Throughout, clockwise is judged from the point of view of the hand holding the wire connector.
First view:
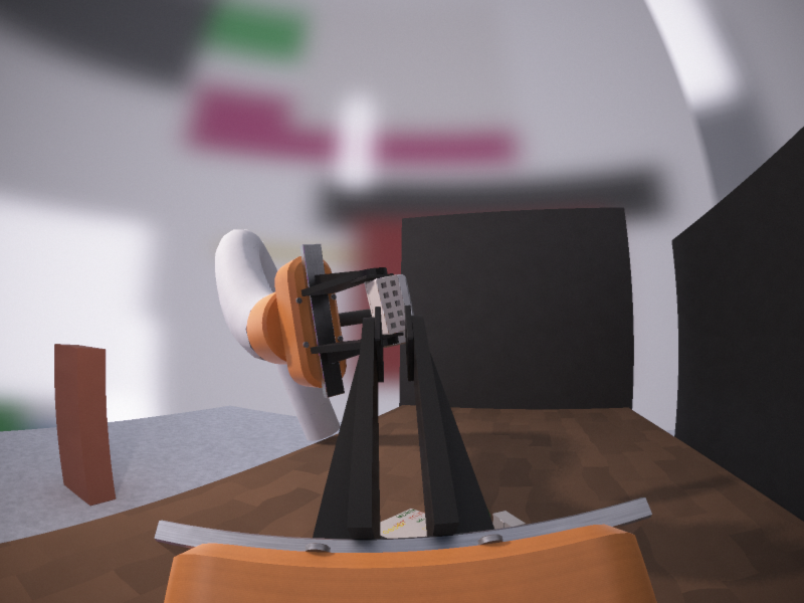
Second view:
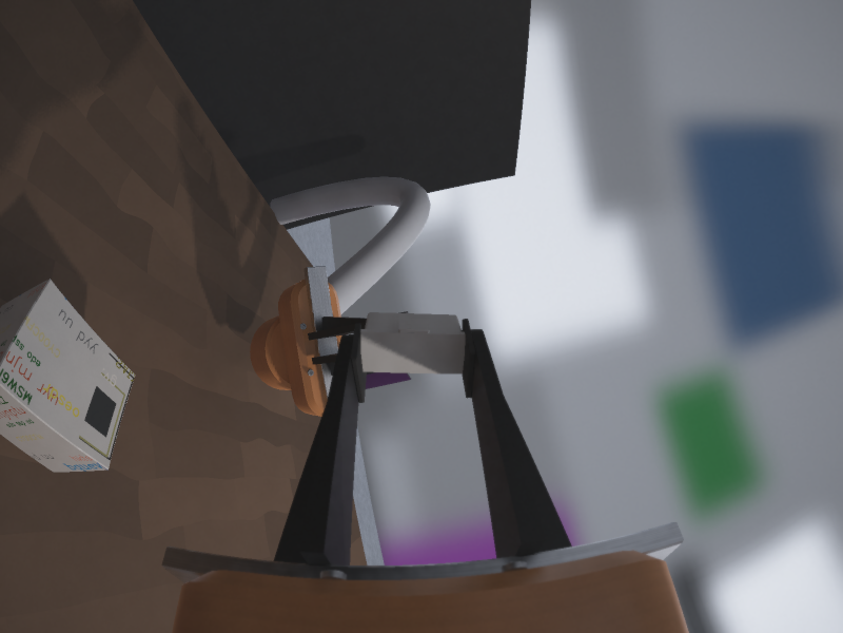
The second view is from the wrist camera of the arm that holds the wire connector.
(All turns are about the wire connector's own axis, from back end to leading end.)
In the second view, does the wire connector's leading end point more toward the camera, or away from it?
away
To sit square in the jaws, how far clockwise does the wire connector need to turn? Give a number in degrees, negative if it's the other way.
-4.5
